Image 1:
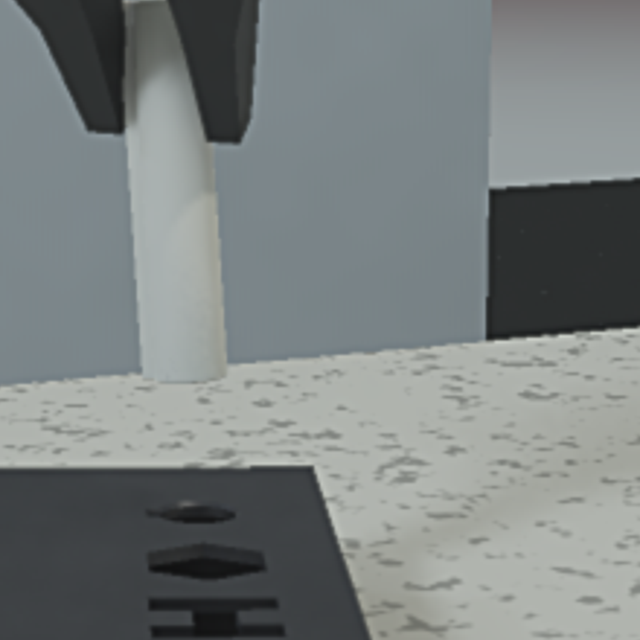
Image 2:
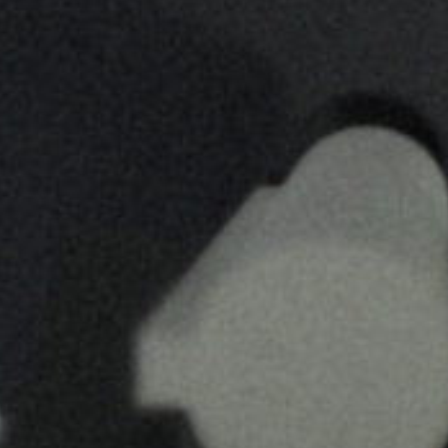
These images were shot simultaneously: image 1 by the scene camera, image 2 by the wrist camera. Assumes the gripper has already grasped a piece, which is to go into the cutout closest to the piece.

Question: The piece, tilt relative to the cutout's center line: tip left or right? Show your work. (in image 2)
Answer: Tip at [366, 209]
50 mm back along its center line: [331, 335]
If it were straight, that would be at [420, 384]
The difference has a component of 89.7 px left
At about 22.18 px/mm, that's 89.7 / 22.18 = 4.0 mm
Its tail end leans asin(4.0 / 50) = 5° that way, so its tip points right
Final answer: Right

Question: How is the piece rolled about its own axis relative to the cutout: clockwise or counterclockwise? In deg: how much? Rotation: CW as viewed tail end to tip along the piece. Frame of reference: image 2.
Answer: 19° clockwise

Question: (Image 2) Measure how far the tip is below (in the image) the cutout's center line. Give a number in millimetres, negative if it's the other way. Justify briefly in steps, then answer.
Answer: Tip at [366, 209], cutout at [369, 172]
Gap along the axis ≈ 21.4 mm
Pushed straight in, it lands at [353, 167]
Its miss has a component of 5.2 px toward the top of the picture
Scale that way ≈ 12.54 px/mm
Offset = 5.2 / 12.54 = 0.4 mm
Final answer: -0.4

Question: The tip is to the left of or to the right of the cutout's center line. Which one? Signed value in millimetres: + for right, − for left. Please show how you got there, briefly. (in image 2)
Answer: Tip at [366, 209], cutout at [369, 172]
Gap along the axis ≈ 21.4 mm
Pushed straight in, it lands at [353, 167]
Its miss has a component of 16.2 px left
Scale that way ≈ 12.55 px/mm
Offset = 16.2 / 12.55 = 1.3 mm
Final answer: -1.3

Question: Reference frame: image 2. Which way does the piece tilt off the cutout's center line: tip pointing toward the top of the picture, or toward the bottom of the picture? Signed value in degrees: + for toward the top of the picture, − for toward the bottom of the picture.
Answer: -2

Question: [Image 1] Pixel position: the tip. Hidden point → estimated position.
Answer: [191, 378]

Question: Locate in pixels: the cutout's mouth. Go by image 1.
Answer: [198, 512]

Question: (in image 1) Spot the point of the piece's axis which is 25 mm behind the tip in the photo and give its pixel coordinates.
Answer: [181, 219]

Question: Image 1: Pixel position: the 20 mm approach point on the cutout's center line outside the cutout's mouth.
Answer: [198, 388]

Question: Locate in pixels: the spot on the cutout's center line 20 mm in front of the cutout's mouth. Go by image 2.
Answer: [383, 212]

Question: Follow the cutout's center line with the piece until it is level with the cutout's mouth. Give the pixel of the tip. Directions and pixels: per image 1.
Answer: [191, 511]

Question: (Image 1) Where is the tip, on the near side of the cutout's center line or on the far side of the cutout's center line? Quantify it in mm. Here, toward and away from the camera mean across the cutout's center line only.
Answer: 0.8 mm to the far side

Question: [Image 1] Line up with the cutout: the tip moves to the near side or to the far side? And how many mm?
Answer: 0.8 mm to the near side
